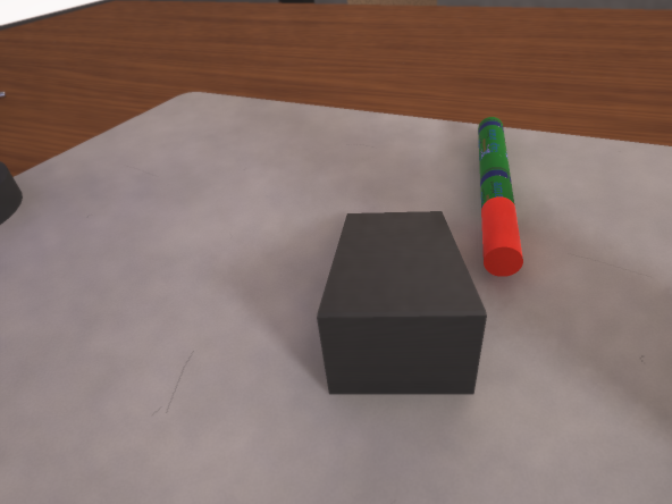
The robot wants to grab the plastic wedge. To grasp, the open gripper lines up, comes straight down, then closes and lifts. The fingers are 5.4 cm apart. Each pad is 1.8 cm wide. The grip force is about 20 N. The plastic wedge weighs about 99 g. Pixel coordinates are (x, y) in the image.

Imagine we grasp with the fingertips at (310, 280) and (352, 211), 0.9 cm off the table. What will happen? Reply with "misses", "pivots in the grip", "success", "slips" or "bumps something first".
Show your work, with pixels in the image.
Way in: clear.
The fingers overlap it by 1.1 cm from their tips.
They meet a corner or a slope.
That's too steep for friction to hold.
Answer: slips
